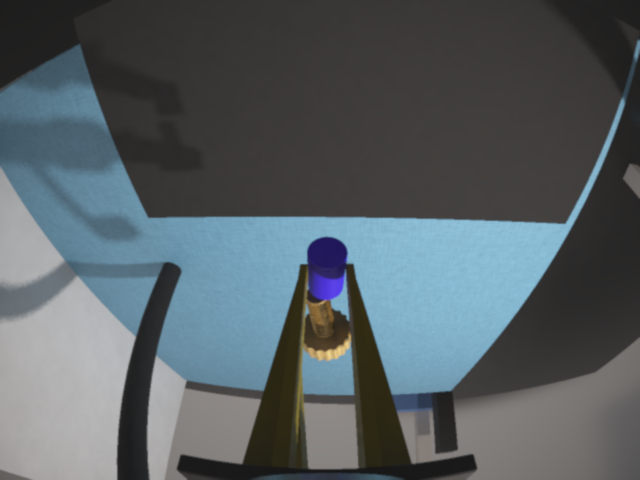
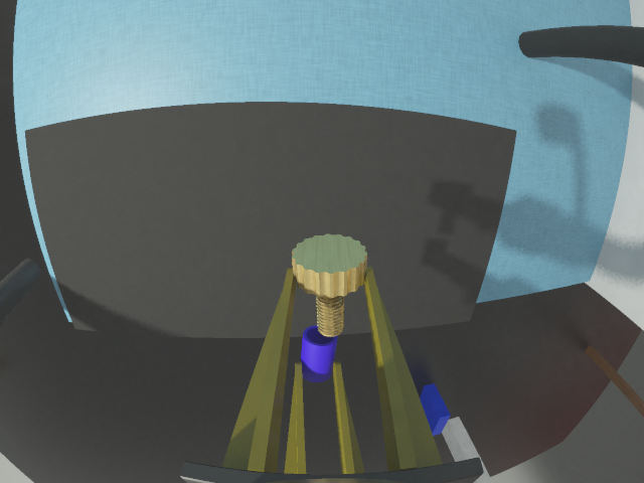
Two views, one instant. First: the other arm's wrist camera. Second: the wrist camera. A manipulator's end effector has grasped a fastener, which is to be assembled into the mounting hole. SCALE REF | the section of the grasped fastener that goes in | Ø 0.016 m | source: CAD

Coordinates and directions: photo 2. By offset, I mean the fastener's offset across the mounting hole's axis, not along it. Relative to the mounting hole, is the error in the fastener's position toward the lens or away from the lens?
Toward the lens
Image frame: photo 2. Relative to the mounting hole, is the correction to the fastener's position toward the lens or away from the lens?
Away from the lens
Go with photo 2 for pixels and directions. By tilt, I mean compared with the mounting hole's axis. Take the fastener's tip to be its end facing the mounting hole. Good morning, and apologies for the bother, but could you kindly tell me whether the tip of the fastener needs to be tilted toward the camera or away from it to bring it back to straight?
Toward
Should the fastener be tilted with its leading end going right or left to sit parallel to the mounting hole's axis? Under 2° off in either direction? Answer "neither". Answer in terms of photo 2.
left
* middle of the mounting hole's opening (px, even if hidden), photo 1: (325, 284)
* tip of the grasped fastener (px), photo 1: (316, 294)
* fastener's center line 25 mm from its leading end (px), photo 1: (321, 316)
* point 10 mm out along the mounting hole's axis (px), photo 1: (325, 292)
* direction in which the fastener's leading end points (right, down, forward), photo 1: [-0.13, -0.75, -0.65]
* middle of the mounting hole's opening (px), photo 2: (320, 335)
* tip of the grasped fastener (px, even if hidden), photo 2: (330, 328)
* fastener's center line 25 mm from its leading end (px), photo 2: (330, 296)
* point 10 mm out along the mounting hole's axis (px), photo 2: (321, 322)
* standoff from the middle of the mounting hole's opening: 0.008 m
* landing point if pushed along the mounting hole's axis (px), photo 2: (329, 337)
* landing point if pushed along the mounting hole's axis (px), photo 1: (316, 287)
